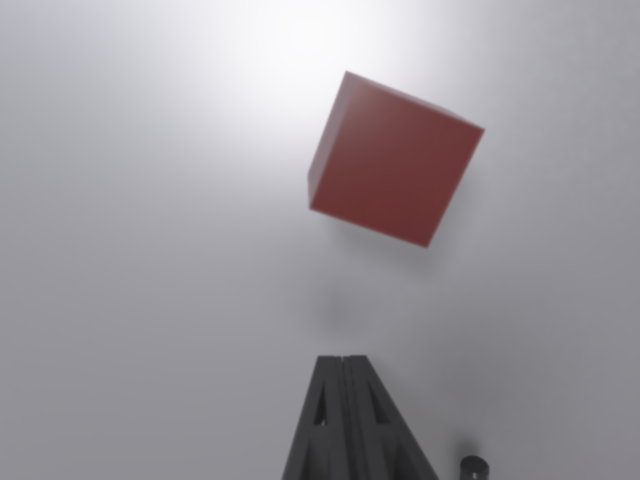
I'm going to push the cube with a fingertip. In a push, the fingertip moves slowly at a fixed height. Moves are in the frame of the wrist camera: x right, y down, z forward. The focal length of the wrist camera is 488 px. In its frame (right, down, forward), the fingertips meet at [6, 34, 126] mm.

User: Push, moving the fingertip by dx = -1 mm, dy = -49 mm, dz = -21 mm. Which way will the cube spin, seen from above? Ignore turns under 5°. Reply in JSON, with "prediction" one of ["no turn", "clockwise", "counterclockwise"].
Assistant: {"prediction": "clockwise"}

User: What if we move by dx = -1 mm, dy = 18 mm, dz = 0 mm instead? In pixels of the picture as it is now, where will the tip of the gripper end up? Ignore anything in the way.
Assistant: [337, 441]

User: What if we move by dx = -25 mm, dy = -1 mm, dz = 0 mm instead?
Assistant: [243, 369]

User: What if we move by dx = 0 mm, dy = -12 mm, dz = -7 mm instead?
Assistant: [342, 332]

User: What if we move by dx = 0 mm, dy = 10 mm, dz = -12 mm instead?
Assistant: [343, 428]
